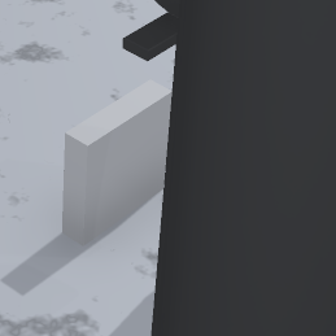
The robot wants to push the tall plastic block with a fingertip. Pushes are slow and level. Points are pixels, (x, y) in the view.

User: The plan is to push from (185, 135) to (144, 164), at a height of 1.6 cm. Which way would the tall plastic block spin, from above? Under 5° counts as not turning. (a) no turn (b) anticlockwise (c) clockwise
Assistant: a
